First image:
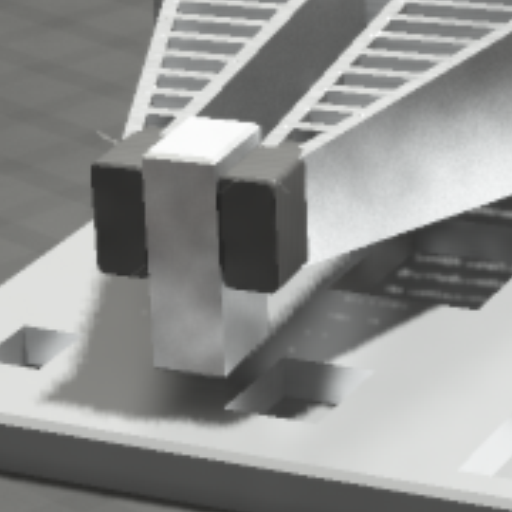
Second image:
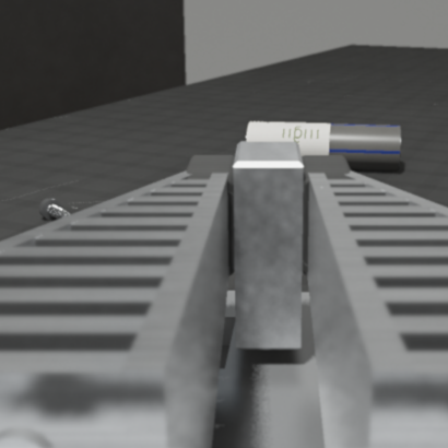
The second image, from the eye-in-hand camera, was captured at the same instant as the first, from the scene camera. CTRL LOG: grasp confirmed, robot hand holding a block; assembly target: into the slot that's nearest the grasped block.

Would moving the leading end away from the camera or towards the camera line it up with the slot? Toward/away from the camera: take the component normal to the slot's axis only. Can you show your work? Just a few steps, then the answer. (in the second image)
The second image: leading end at (268, 329), slot at (191, 340)
The first image: leading end at (212, 354), slot at (299, 389)
Let g be the gap along the axis, d the offset away from the second image's camera, and s the offset to the right in the second image
s ≈ 16.7 mm
In the second image it looks 1.3 mm out along the axis: 0.89 g + 0.46 d - 0.03 s = 1.3
In the first image it looks 6.6 mm out along the axis: 0.91 g - 0.38 d + 0.14 s = 6.6
Solving: g = 3.5 mm, d = -2.8 mm
Answer: Away

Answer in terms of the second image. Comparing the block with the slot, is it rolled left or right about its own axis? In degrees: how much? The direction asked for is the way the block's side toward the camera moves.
Right, 3°
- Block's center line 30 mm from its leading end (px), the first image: (203, 190)
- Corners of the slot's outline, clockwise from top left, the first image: (223, 408), (283, 356), (374, 371), (316, 423)
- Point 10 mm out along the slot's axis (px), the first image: (297, 335)
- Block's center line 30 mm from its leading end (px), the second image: (268, 196)
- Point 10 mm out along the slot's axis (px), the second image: (189, 297)
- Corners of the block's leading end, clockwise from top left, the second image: (242, 311), (293, 311), (296, 349), (240, 349)
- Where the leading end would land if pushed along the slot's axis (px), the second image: (268, 344)
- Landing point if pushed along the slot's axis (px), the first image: (213, 373)

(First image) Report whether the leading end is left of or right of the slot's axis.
Left

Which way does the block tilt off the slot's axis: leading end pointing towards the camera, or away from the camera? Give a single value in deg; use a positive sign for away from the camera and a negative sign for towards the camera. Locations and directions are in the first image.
0
